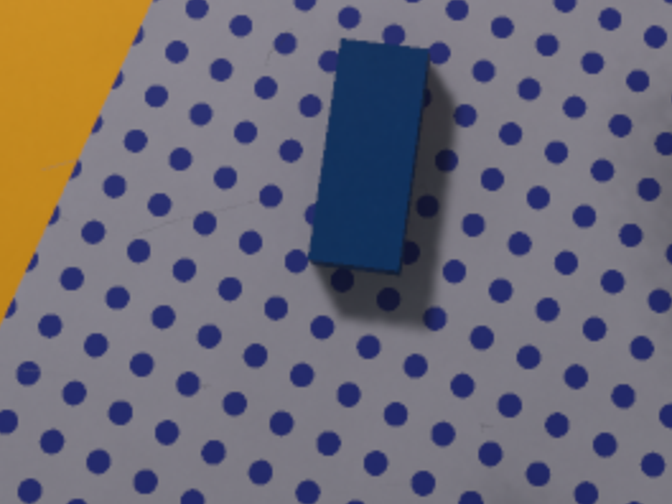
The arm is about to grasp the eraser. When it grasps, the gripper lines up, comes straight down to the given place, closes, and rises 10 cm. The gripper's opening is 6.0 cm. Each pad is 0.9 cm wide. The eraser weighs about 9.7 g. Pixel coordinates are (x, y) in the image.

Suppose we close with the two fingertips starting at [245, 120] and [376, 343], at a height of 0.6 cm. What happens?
It slips out as the fingers close.
